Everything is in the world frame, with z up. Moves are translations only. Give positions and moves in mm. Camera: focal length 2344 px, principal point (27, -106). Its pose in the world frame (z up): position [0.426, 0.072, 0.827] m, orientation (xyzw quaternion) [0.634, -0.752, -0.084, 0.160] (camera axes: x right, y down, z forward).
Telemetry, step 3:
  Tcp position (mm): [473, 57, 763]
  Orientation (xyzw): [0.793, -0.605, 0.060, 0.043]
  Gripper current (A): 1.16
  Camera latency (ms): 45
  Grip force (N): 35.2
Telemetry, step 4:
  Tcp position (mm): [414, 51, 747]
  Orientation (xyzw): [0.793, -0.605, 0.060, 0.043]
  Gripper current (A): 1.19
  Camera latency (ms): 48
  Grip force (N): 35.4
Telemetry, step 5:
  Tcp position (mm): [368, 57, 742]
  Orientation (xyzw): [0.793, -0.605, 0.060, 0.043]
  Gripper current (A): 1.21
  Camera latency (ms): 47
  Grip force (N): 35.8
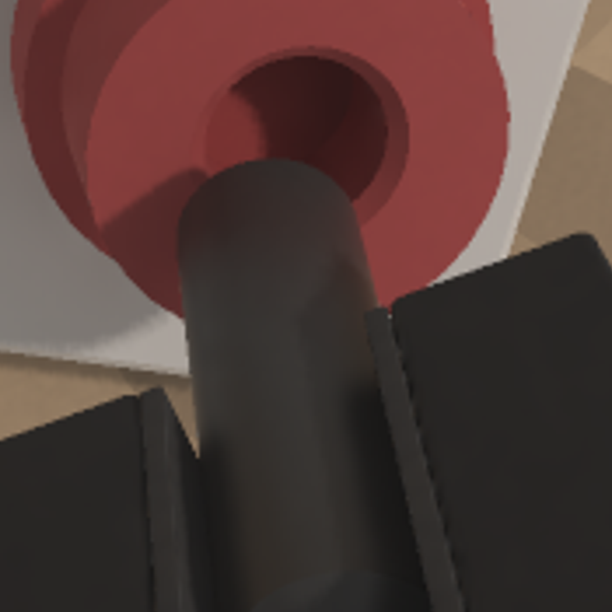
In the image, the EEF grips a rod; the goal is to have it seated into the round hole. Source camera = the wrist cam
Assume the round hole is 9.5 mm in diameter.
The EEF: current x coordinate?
368 mm

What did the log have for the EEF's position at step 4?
[414, 51, 747]

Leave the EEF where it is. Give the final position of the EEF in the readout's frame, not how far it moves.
[368, 57, 742]
